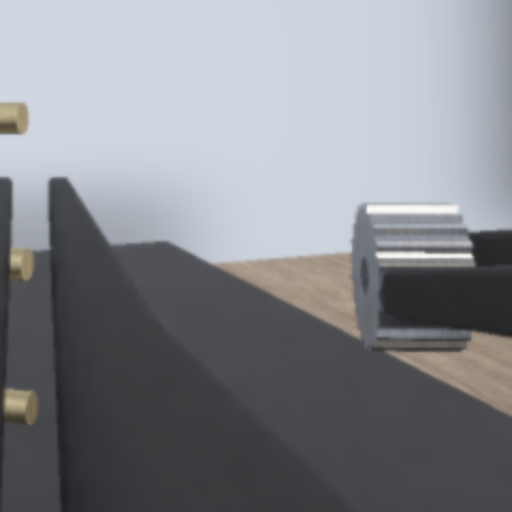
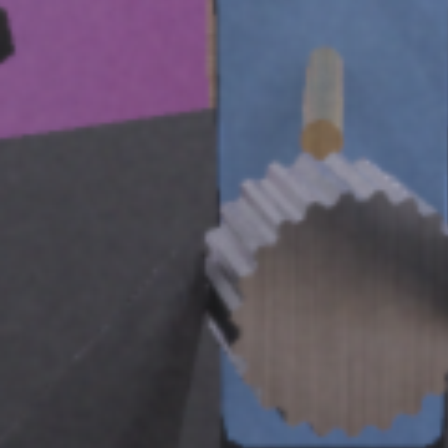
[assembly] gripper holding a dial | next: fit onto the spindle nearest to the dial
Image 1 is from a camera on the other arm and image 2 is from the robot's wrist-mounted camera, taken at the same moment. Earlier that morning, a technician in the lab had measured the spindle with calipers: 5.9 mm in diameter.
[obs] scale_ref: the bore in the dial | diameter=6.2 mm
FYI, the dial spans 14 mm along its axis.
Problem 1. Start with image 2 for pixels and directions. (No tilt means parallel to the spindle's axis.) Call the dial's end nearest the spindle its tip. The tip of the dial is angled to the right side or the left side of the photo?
It is angled to the left side.
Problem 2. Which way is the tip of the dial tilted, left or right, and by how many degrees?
Left, 17 degrees
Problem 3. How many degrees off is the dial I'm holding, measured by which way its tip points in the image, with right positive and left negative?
-17°
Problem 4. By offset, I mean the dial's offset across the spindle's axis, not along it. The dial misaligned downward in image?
No
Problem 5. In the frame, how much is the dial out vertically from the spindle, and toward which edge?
1.4 mm, toward the top edge
